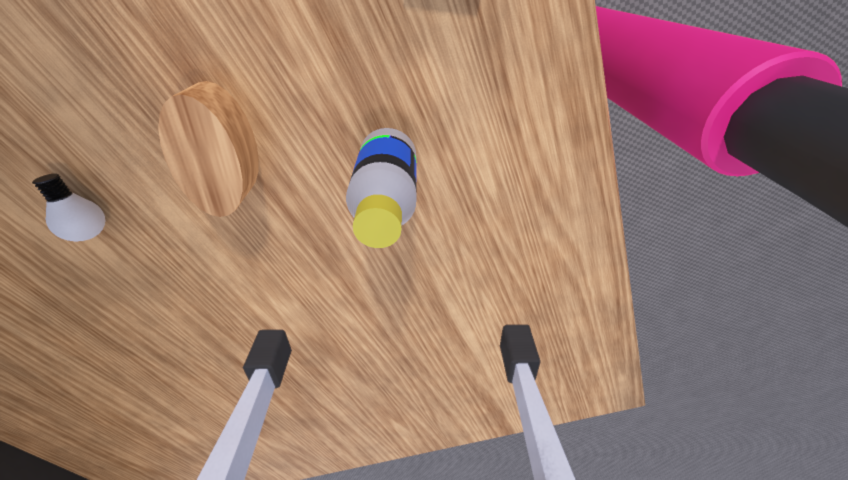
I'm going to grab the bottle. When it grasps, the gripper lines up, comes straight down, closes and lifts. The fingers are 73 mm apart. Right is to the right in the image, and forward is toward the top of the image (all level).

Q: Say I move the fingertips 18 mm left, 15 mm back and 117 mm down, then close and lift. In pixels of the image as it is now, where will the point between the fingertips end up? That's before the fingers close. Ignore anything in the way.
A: [376, 203]

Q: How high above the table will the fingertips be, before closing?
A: 81 mm

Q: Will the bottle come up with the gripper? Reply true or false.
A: true

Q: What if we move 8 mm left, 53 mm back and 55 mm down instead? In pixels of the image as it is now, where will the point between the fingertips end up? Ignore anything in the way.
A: [390, 321]

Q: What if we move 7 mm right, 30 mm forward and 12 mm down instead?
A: [413, 246]
